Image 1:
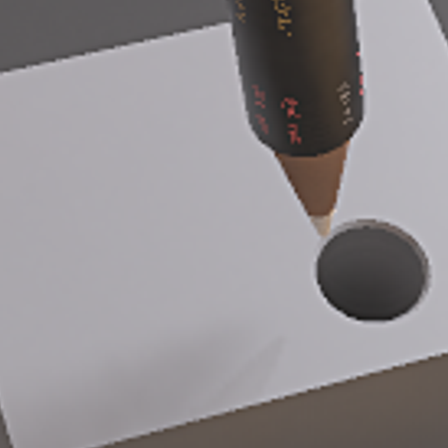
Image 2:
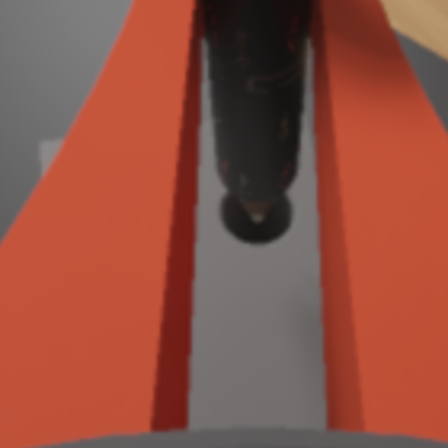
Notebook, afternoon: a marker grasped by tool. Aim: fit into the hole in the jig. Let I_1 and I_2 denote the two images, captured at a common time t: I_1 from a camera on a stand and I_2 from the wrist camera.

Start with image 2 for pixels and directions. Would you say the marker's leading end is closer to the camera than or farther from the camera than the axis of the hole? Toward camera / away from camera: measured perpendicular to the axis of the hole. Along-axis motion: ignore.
Closer
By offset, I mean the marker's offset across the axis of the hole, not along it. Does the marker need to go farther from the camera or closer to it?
Farther from the camera, by 7.6 mm.
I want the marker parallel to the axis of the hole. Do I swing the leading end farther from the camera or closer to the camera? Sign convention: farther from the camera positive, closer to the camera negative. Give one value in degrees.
-11
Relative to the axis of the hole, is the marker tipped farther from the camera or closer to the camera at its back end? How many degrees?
Closer, 11°
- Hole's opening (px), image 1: (370, 271)
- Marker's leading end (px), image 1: (323, 232)
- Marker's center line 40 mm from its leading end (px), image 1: (298, 56)
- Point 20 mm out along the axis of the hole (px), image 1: (392, 190)
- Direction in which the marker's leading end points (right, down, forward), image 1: [0.07, 0.59, 0.81]
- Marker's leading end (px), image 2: (257, 218)
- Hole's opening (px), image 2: (257, 211)
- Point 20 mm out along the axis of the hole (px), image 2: (259, 158)
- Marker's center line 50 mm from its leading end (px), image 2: (257, 114)
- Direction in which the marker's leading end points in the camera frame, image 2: [0.00, 0.48, 0.88]
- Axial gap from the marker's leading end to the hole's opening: 10.8 mm
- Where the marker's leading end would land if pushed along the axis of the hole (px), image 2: (256, 245)
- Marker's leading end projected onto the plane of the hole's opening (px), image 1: (313, 275)
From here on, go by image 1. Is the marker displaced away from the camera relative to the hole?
No
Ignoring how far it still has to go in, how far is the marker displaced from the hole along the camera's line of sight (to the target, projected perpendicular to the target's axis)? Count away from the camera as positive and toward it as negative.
-2.7 mm
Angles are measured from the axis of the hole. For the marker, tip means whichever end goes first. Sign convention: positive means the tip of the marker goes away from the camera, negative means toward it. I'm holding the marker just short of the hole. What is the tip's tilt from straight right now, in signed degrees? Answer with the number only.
4
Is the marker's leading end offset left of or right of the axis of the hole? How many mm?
Left, 7.1 mm
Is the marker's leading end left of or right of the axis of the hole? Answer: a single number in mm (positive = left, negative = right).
+7.1
